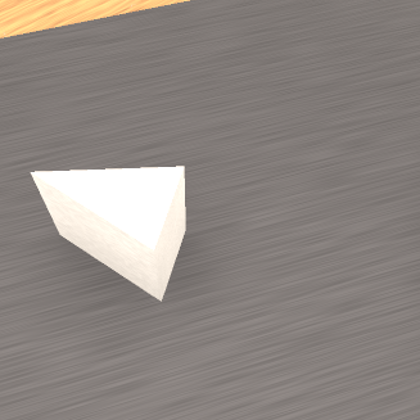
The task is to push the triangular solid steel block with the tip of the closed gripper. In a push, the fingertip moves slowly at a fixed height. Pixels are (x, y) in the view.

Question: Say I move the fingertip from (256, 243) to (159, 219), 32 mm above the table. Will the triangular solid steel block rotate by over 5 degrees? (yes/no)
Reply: no

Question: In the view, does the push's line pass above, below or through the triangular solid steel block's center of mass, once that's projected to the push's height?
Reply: Through it

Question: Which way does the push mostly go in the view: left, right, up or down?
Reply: left
